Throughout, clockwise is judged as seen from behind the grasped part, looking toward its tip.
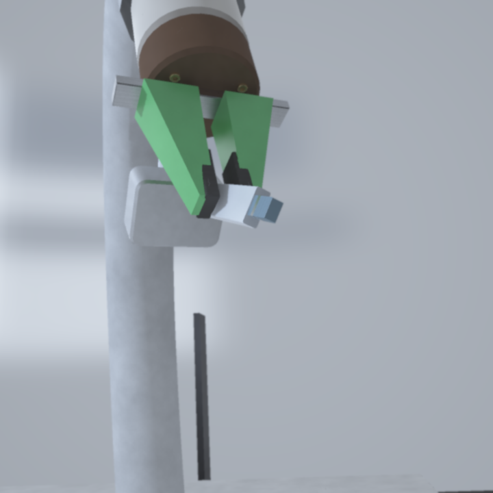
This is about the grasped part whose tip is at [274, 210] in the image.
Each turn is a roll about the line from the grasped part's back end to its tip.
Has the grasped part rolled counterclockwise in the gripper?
yes
